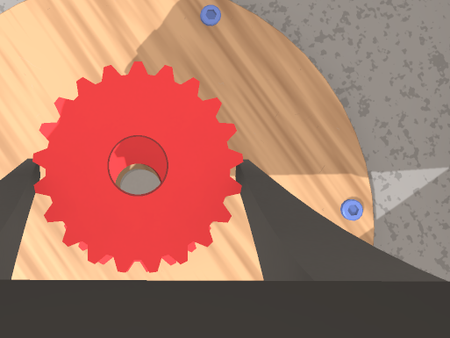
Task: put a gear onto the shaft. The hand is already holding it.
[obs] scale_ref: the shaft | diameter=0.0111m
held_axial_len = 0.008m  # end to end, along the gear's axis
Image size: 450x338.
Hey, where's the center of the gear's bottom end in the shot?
[137, 165]
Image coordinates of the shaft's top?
[141, 190]
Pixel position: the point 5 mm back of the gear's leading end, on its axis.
[137, 165]
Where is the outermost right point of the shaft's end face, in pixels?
[162, 190]
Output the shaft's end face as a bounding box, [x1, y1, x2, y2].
[120, 169, 162, 211]
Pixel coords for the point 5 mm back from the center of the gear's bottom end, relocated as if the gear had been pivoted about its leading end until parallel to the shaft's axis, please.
[138, 165]
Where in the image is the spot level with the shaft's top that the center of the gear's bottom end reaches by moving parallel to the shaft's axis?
[136, 165]
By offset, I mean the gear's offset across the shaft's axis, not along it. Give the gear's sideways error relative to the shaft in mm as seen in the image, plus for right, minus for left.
-1.3 mm
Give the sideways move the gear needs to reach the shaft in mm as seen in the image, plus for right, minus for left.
+1.3 mm
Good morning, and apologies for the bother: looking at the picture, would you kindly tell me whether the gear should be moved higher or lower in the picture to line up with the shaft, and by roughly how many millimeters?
Lower, by 6.7 mm
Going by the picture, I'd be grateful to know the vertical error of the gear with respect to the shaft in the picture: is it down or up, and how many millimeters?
Up, 6.7 mm
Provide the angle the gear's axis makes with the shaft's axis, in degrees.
2°
